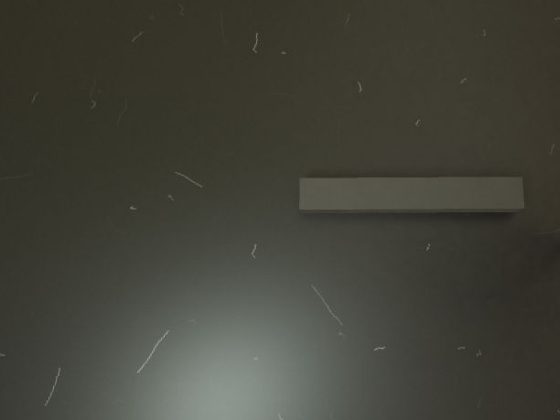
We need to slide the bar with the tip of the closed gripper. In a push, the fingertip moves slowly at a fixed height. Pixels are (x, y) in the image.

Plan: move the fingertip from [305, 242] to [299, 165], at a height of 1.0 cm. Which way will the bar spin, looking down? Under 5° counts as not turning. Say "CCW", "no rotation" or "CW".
CW
